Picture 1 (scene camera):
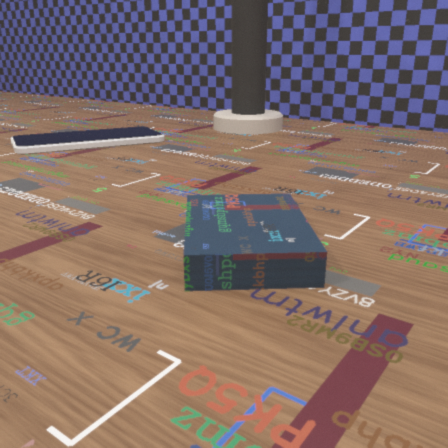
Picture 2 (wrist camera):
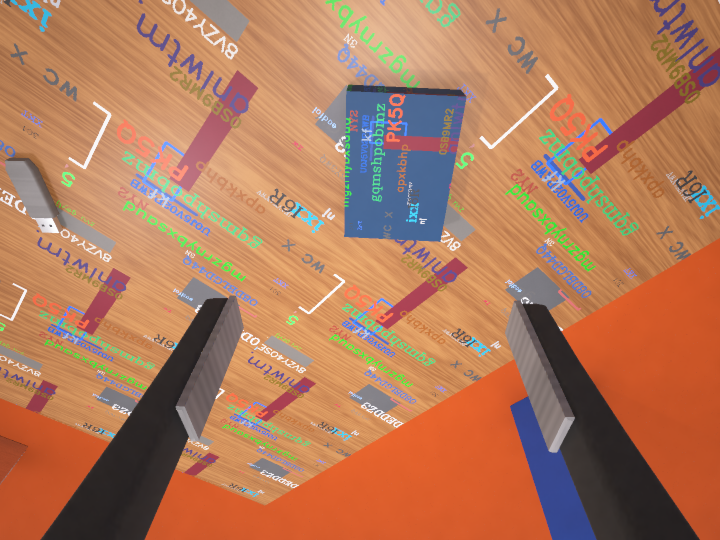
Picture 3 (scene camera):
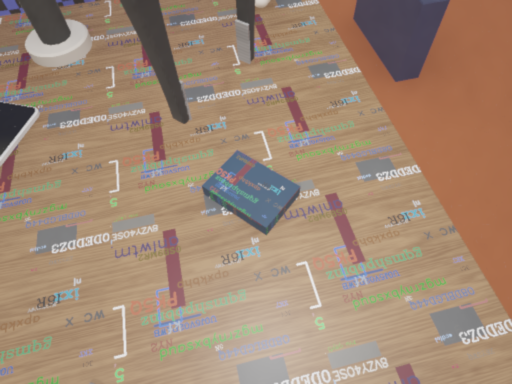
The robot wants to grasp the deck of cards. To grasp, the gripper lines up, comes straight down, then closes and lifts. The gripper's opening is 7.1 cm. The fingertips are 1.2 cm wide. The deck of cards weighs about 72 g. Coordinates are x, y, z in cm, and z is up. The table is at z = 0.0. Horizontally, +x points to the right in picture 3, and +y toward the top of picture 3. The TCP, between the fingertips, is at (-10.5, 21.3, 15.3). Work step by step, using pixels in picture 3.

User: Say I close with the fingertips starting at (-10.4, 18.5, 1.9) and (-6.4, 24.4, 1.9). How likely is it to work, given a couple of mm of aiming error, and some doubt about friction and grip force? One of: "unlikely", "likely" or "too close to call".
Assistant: Open fingertips: (231, 209) and (270, 162)
Their height above the table: 1.9 cm
Way in: clear.
Between the pads: nothing. They close 0.2 cm short of it.
Answer: unlikely
